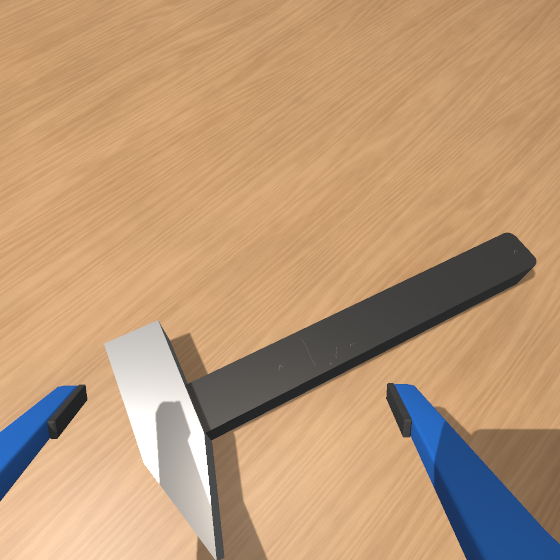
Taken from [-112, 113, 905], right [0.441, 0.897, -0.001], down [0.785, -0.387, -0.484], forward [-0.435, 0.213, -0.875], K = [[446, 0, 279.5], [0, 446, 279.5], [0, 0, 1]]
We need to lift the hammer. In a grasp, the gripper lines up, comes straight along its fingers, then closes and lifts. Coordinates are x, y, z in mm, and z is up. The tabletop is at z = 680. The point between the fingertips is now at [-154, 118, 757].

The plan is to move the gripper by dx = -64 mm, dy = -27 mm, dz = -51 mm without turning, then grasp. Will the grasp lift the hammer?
No.

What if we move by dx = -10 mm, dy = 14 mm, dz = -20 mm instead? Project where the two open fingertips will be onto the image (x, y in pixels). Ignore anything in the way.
[134, 366] and [391, 365]

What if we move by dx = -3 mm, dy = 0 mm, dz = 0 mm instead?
[84, 382] and [380, 381]

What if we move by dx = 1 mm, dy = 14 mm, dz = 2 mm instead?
[127, 375] and [424, 374]

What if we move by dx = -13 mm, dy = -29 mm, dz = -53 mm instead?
[59, 427] and [288, 426]
